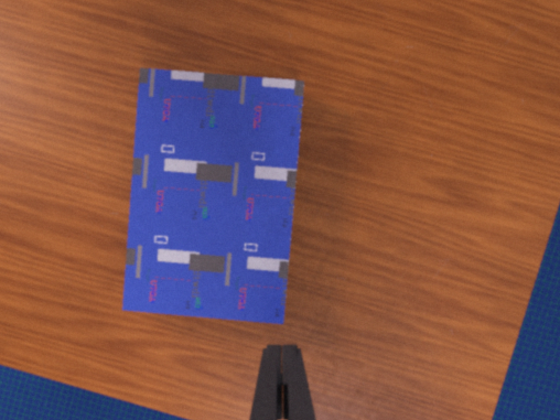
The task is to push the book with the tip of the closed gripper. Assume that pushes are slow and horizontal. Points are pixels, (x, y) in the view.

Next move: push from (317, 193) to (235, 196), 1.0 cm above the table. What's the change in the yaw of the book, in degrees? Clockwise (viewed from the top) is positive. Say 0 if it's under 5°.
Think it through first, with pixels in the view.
In the view, it goes mostly left.
The center of mass is at (214, 199).
The push's line passes through the center of mass.
Pushing left, through the center of mass, slides it with almost no turn.
Answer: 0
